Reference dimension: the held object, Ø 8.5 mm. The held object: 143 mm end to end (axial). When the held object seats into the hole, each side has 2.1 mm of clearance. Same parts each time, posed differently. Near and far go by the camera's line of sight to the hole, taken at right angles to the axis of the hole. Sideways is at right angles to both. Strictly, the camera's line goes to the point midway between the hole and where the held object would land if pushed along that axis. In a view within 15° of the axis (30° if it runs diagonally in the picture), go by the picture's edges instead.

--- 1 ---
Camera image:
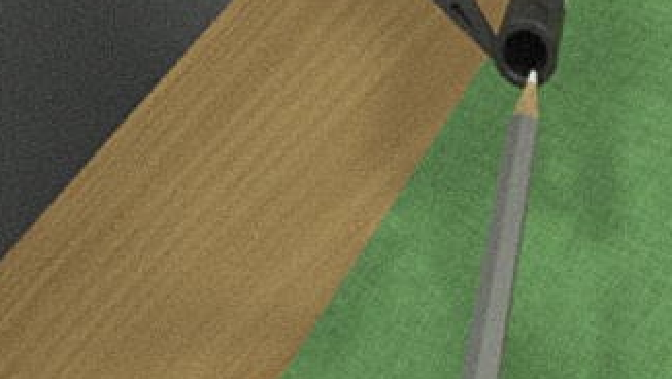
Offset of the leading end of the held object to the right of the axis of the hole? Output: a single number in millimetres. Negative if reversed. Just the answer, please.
3
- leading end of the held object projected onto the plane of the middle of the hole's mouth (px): (536, 56)

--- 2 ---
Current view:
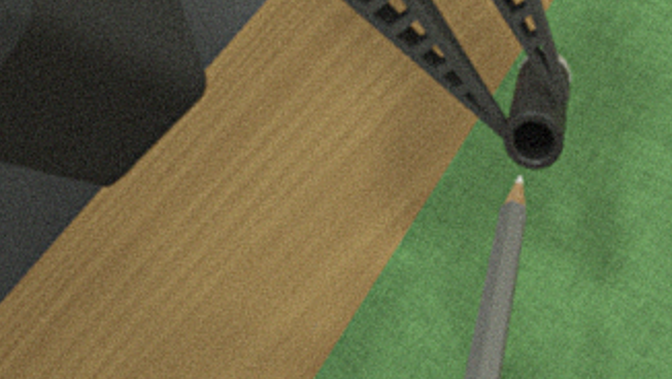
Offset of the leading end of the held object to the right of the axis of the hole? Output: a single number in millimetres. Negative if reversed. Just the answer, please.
-2
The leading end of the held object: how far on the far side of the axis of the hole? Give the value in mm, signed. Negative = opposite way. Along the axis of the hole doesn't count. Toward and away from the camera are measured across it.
11
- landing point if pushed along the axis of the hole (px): (520, 173)

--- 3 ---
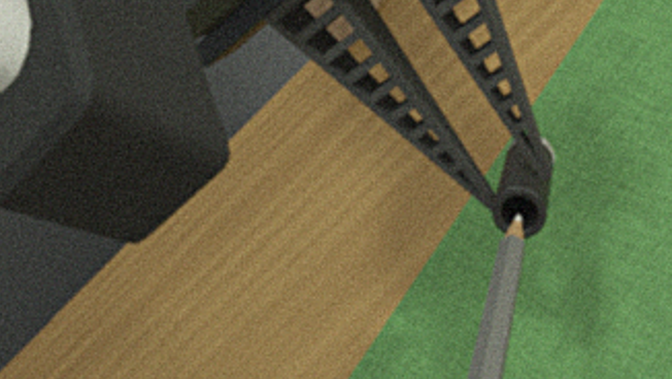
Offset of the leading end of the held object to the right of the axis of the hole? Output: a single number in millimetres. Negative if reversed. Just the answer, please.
0
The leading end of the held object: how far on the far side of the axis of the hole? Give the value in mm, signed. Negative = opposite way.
0
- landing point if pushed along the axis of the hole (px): (519, 214)

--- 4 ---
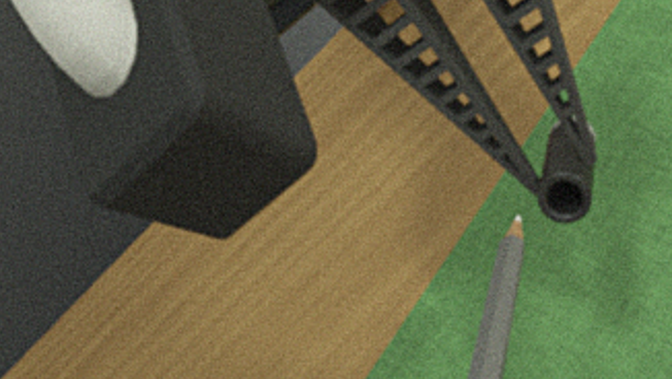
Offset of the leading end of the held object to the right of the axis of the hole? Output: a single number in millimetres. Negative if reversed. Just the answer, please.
-14
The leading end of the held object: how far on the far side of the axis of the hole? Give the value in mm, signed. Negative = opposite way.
6
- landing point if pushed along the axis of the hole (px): (520, 206)

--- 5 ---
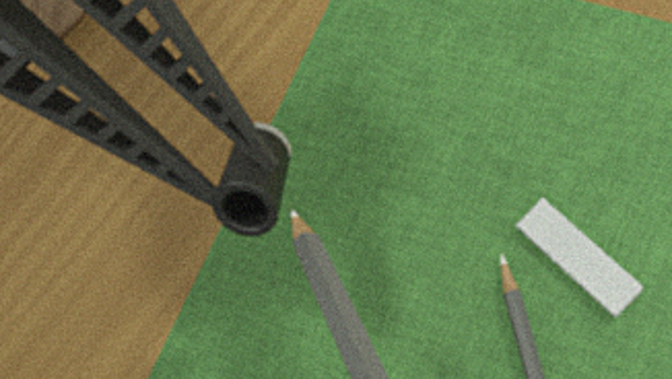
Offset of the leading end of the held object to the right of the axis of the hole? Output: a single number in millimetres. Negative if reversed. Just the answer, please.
13
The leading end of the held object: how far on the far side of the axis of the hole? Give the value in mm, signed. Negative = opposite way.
-9
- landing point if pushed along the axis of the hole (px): (294, 199)

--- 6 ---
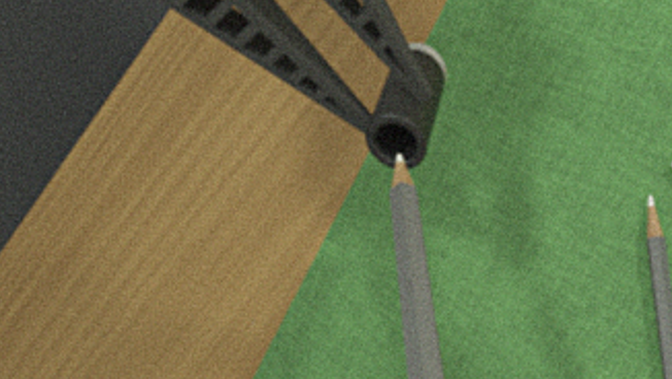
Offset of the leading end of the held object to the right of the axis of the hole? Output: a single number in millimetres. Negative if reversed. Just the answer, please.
2
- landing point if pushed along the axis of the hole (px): (402, 146)

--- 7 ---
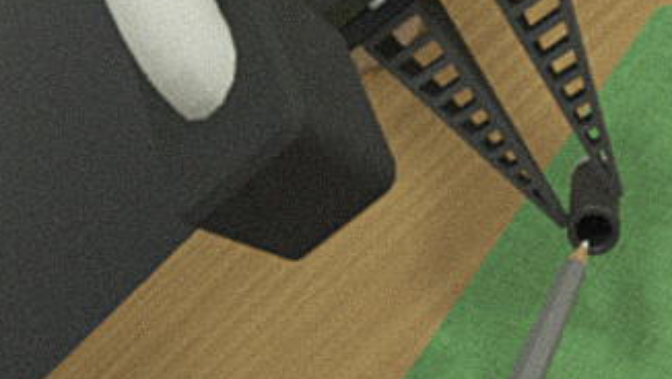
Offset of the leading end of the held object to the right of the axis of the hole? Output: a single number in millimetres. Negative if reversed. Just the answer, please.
-3
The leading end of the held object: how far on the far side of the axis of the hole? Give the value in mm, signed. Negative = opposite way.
1
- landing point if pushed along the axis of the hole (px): (586, 234)

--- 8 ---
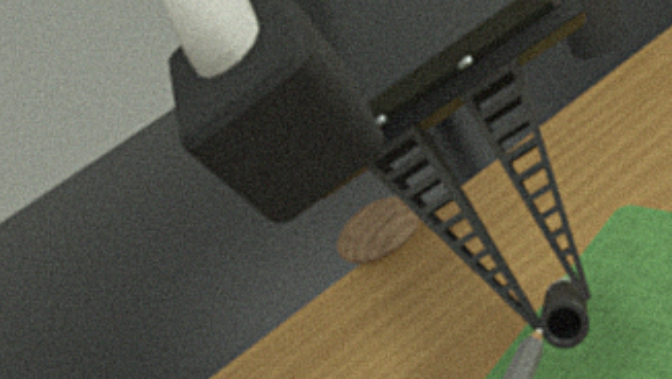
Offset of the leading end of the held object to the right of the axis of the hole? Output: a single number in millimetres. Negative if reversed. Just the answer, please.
-9
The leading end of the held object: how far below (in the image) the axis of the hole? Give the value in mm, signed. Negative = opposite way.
2
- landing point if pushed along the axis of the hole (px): (539, 330)
